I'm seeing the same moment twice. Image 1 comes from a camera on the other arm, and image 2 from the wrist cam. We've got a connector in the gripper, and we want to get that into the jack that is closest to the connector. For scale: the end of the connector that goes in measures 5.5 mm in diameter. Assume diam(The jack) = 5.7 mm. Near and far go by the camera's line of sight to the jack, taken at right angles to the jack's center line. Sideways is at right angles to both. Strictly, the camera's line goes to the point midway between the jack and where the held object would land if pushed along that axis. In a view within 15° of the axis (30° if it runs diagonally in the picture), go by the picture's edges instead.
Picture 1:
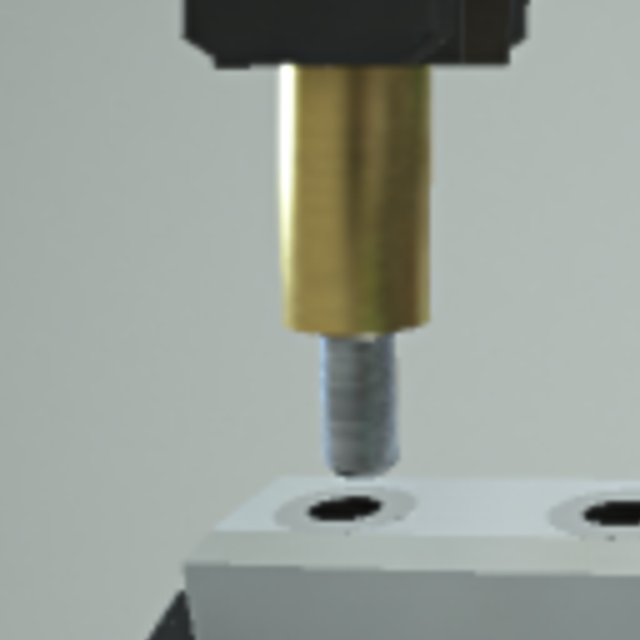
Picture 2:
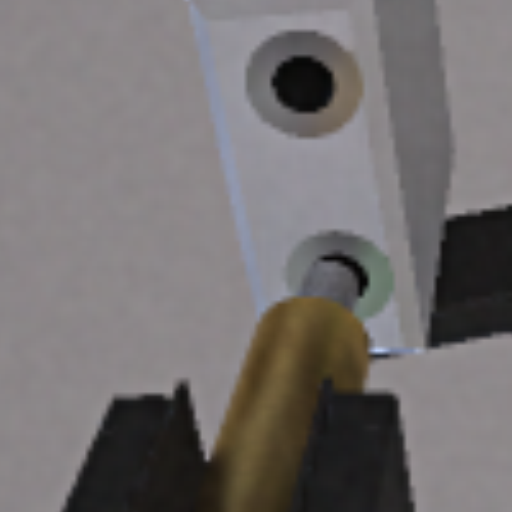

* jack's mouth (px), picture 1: [345, 509]
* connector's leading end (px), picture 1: [362, 471]
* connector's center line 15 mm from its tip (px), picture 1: [355, 264]
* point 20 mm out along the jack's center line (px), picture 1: [321, 236]
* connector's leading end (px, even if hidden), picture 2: [332, 281]
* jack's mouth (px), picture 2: [339, 278]
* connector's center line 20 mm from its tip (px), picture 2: [294, 408]
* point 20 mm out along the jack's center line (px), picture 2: [307, 411]
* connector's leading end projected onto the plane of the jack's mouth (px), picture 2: [336, 264]
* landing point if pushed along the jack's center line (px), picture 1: [366, 509]

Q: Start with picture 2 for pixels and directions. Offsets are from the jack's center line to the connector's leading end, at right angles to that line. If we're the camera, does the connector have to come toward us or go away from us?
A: away from us

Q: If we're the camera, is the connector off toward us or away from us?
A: toward us

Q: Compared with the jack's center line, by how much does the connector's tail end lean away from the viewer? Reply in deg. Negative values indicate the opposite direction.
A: -3

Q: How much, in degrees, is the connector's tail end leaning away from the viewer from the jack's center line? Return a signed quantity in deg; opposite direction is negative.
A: -3
